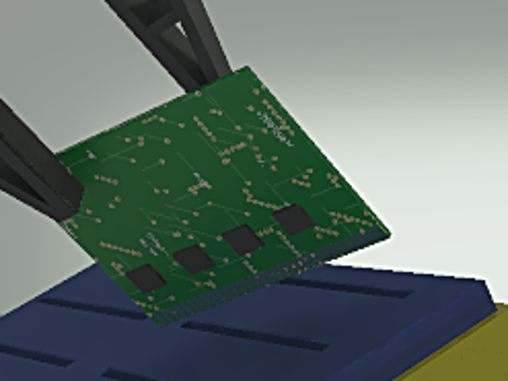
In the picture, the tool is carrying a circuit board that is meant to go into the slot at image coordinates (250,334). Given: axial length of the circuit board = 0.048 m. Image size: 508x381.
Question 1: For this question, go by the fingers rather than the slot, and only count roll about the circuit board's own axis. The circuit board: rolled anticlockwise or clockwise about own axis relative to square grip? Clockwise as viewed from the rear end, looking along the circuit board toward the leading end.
Clockwise
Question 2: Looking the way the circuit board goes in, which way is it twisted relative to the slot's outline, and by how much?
Counterclockwise, 31°
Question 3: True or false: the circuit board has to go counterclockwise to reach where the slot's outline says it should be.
False.
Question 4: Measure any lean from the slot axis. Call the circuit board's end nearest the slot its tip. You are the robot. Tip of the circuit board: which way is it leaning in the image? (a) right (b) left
a
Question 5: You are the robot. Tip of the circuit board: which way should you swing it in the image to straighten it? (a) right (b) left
b
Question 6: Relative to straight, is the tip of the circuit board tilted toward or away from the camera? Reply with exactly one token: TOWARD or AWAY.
AWAY
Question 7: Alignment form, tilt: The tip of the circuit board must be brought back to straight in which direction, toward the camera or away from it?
The tip must be brought back 11° toward the camera.
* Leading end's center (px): [271, 282]
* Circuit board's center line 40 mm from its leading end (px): [151, 151]
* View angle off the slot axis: 73°
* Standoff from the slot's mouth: 9.0 mm
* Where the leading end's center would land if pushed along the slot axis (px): [289, 319]
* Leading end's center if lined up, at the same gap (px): [233, 297]
